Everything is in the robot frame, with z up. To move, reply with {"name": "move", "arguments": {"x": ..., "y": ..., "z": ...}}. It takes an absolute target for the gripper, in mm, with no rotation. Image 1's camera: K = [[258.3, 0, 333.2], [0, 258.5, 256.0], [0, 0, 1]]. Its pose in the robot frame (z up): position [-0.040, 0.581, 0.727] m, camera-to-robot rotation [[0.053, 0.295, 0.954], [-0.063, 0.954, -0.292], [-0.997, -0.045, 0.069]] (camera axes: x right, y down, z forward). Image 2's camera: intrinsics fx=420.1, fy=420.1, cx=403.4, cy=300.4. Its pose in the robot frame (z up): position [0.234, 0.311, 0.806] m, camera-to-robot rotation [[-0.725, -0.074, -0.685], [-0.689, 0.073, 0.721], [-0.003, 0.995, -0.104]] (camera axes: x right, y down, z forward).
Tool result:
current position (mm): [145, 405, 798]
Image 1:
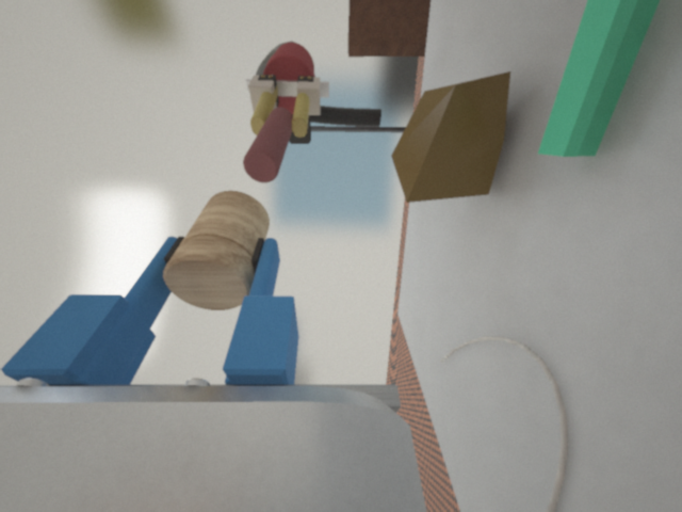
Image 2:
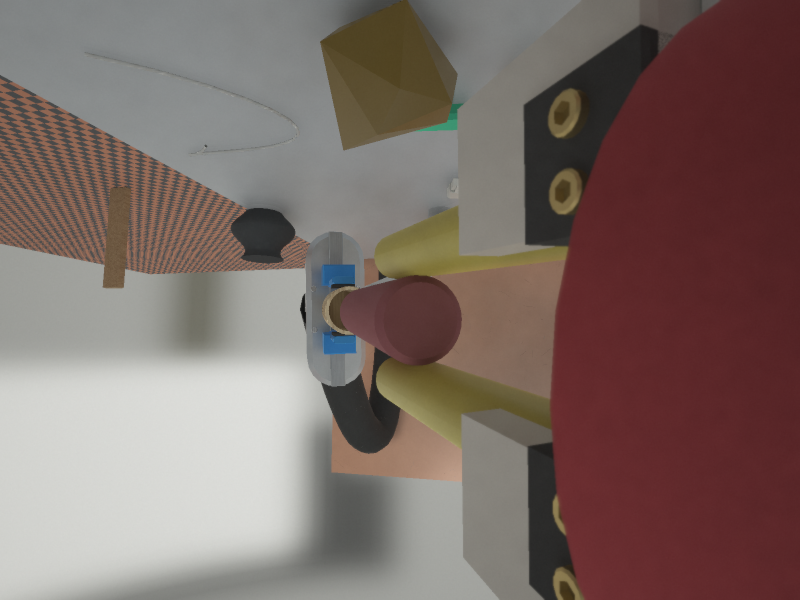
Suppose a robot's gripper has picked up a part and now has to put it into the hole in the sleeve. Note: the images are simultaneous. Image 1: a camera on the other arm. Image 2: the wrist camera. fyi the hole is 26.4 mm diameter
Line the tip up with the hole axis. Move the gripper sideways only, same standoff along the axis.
{"name": "move", "arguments": {"x": 145, "y": 405, "z": 798}}
